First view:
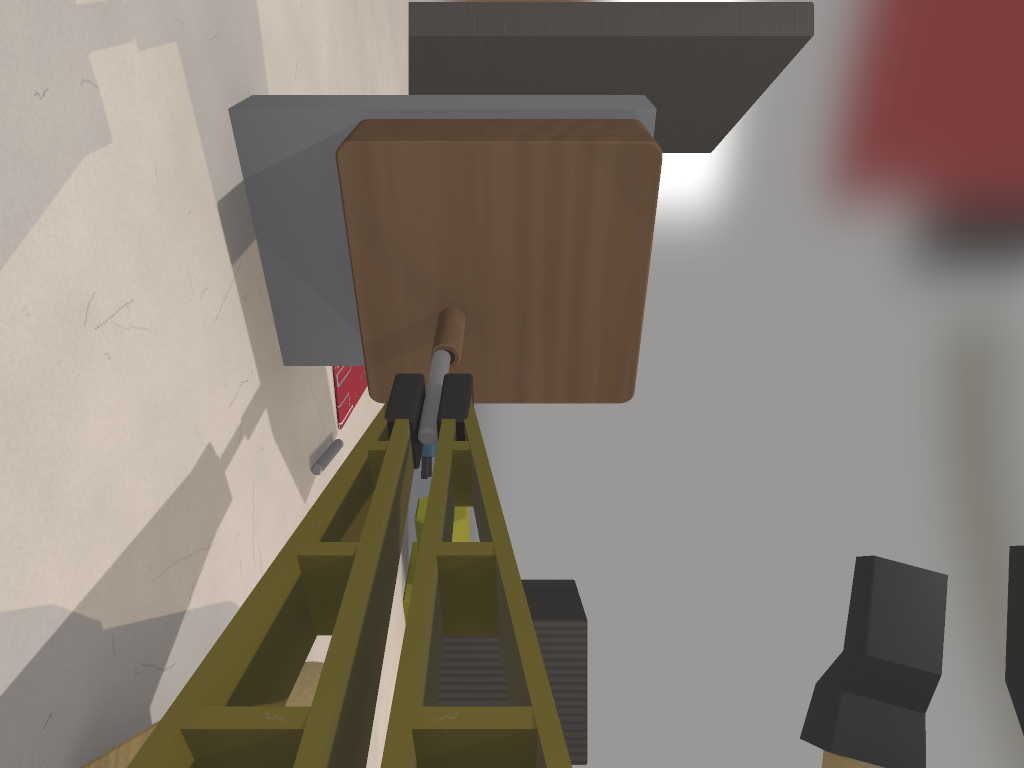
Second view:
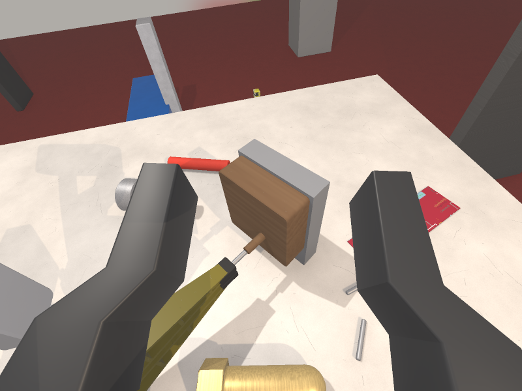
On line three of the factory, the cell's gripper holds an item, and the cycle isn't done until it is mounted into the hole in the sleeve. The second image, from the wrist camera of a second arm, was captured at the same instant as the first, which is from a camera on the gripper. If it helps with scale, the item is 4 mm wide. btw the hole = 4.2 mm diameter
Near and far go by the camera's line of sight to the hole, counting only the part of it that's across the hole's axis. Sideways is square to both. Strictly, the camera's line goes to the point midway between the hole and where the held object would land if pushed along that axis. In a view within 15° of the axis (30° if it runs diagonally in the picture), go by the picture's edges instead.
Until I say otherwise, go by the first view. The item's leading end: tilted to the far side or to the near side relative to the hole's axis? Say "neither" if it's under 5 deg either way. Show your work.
If it were straight, the item would be seen about 31° from end-on
It's seen about 31° from end-on
Its rear end leans 31 - 31 = 0°
So: neither
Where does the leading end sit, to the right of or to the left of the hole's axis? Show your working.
Leading end at (442, 356), hole at (445, 357)
Gap along the axis ≈ 0.1 mm
Pushed straight in, it lands at (442, 355)
Its miss has a component of 4.0 px left
Scale that way ≈ 4.38 px/mm
Offset = 4.0 / 4.38 = 0.9 mm
So: left
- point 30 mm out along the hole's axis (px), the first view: (432, 437)
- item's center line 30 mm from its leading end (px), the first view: (428, 436)
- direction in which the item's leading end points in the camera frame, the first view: [0.00, -0.54, 0.84]
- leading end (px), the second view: (245, 251)
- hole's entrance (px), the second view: (246, 251)
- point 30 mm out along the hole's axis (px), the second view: (217, 278)
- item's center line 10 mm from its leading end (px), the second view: (236, 260)
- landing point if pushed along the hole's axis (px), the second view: (245, 251)
